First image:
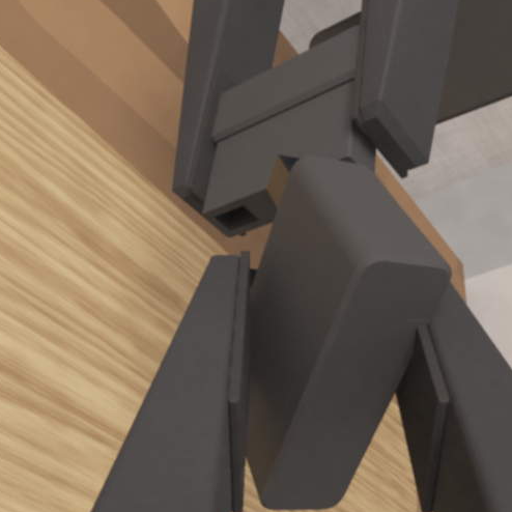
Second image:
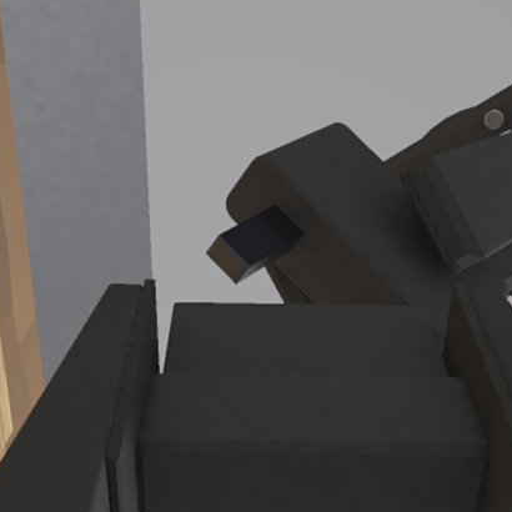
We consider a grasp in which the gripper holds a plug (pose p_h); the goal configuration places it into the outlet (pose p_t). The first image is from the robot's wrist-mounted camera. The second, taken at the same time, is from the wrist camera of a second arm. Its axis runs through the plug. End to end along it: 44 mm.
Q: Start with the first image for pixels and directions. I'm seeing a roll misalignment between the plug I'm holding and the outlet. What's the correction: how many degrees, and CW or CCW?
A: 34° CW
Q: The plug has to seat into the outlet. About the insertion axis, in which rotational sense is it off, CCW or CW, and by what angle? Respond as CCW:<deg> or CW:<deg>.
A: CCW:34
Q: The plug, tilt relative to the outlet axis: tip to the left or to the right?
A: Left
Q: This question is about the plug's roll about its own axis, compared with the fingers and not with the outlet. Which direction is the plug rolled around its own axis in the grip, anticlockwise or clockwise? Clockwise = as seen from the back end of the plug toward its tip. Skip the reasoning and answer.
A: Clockwise
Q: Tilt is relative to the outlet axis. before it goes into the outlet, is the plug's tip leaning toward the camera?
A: no
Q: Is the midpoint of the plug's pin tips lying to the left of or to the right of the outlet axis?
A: Left
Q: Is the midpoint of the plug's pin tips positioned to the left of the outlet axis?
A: Yes
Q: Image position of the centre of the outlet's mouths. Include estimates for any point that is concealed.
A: (283, 200)
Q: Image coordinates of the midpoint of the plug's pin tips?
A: (263, 229)
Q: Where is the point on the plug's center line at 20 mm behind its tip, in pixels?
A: (296, 294)
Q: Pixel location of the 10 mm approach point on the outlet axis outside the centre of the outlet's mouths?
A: (277, 246)
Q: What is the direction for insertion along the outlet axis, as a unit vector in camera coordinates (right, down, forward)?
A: [0.11, -0.84, 0.52]
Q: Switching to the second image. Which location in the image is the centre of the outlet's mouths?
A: (298, 331)
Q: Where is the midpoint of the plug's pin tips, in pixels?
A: (280, 317)
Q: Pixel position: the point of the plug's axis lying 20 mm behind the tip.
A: (343, 270)
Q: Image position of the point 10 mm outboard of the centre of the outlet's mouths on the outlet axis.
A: (295, 295)
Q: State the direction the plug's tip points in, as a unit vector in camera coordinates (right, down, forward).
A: [-0.52, 0.40, -0.76]
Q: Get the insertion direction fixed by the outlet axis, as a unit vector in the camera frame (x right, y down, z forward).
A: [-0.01, 0.54, -0.84]
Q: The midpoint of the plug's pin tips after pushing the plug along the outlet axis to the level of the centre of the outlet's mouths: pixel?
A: (281, 342)
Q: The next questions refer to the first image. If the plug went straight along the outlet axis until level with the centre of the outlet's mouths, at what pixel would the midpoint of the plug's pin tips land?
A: (268, 198)
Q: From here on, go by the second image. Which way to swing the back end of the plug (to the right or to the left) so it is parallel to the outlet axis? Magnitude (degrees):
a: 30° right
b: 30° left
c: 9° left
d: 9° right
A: b
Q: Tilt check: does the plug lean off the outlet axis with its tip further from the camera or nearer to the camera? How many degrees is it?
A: Nearer, 8°
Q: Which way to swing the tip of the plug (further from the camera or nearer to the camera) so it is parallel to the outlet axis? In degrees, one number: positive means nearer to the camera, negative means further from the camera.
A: -8
